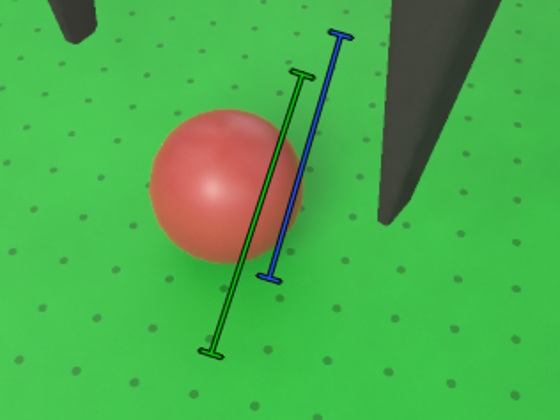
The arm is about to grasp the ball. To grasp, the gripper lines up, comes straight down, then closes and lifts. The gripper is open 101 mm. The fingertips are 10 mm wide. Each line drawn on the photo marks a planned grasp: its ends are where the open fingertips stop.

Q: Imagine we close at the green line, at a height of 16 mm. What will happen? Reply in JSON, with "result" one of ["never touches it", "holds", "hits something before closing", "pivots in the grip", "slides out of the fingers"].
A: {"result": "holds"}
